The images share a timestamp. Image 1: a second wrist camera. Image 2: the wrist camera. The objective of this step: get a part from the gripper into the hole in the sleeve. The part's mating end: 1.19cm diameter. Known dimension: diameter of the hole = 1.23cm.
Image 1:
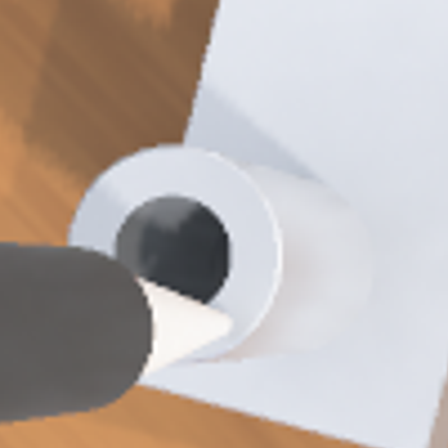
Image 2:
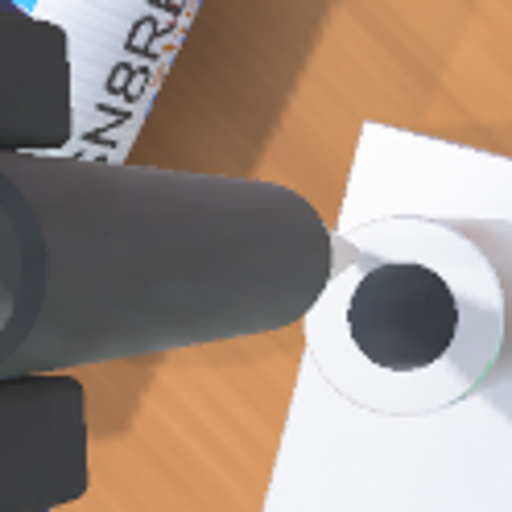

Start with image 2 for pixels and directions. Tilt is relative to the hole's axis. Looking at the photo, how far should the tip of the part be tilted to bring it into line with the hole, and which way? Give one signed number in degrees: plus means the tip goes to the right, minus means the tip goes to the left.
3°

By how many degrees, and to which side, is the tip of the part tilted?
3° to the left

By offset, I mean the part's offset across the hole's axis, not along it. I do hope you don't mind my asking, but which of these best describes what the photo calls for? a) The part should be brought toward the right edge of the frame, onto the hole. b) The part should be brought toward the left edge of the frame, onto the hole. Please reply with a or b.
a

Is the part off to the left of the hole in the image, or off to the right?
It's off to the left.

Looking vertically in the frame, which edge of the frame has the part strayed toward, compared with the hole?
The top edge

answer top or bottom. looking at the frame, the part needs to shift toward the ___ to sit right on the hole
bottom
